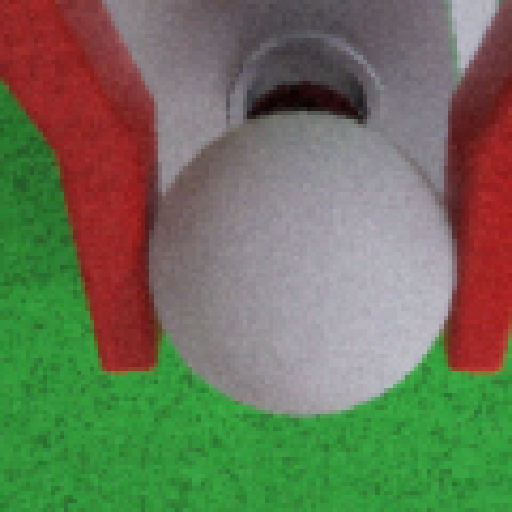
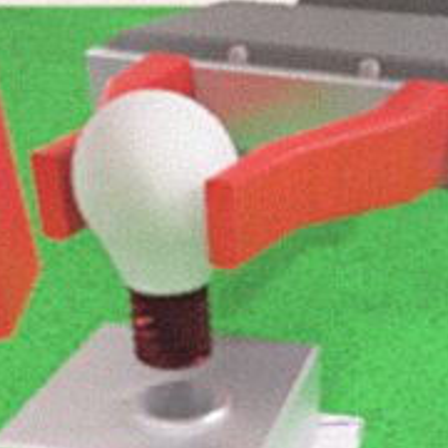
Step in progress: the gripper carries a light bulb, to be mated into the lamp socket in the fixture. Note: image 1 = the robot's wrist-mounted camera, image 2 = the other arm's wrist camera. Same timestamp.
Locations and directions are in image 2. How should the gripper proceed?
It's lined up and straight, so guide it straight in.
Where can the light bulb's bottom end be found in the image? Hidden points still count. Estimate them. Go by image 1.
[304, 138]
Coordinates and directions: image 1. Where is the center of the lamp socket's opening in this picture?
[305, 112]
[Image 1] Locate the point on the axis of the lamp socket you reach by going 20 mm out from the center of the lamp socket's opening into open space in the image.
[306, 164]
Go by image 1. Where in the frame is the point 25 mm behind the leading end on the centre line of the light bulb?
[303, 217]
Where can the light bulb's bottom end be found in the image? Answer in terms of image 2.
[174, 354]
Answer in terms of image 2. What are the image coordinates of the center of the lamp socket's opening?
[178, 399]
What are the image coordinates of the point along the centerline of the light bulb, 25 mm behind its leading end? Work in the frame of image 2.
[163, 238]
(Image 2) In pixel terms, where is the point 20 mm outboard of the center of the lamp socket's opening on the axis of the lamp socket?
[171, 313]
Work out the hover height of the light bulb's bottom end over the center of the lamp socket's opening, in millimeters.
10.6
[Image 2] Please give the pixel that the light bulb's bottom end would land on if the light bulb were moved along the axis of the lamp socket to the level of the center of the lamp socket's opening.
[177, 399]
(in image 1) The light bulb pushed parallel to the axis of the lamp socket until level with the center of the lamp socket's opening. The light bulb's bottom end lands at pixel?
[304, 112]
